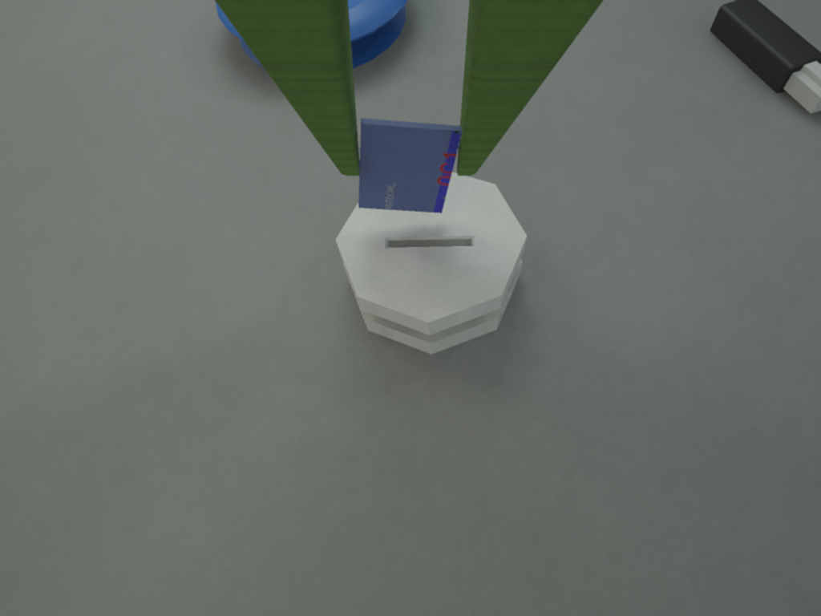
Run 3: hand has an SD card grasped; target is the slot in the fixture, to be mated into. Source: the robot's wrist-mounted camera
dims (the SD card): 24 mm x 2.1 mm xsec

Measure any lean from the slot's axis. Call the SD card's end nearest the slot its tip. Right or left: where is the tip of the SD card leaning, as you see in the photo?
left
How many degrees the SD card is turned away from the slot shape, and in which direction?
2° counterclockwise
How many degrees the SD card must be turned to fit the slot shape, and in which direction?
2° clockwise
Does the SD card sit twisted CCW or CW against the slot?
It sits twisted 2° CCW.
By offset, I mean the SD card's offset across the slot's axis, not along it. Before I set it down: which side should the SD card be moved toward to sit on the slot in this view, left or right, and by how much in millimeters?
Right, 7.3 millimeters
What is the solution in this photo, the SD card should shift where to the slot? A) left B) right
B
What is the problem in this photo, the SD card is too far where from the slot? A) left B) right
A
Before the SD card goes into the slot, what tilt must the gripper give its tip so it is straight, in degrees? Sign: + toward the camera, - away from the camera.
+3°
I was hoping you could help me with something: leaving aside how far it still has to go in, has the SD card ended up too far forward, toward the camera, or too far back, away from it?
back
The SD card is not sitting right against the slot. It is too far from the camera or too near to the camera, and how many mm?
Too far from the camera, by 8.8 mm.
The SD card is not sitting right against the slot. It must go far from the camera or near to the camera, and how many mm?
Near to the camera, by 8.8 mm.
